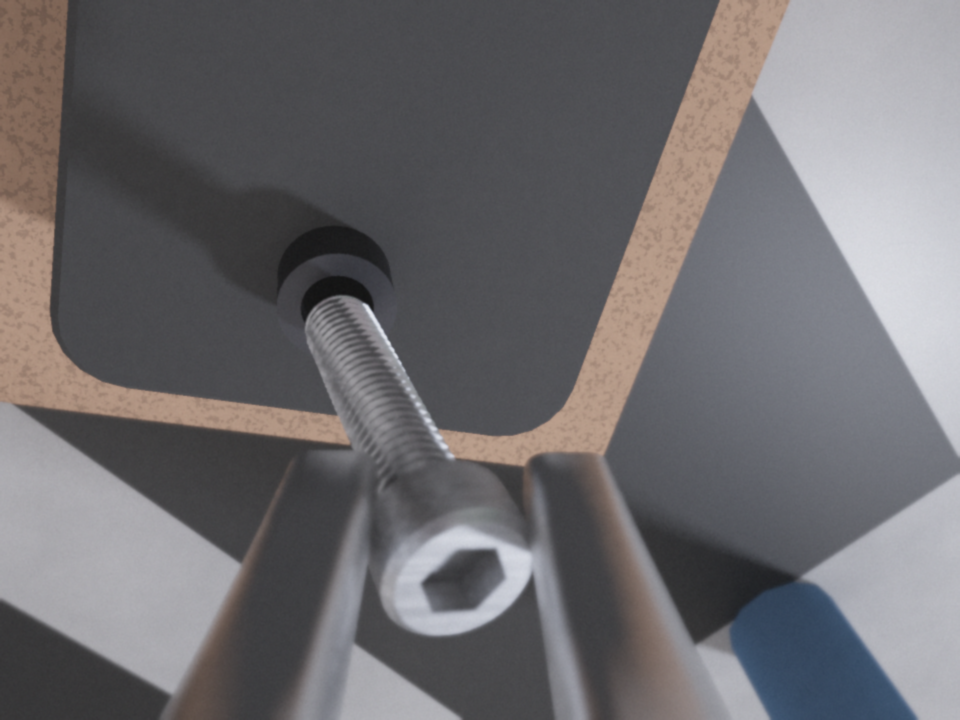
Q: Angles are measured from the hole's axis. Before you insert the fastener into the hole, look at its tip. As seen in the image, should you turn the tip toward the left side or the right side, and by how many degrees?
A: The right side, 10 degrees
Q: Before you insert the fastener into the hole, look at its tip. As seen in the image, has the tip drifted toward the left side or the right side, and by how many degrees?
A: The left side, 10 degrees
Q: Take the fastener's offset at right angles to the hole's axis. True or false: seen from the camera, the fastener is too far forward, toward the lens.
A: False
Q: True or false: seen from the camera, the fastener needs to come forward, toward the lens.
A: True
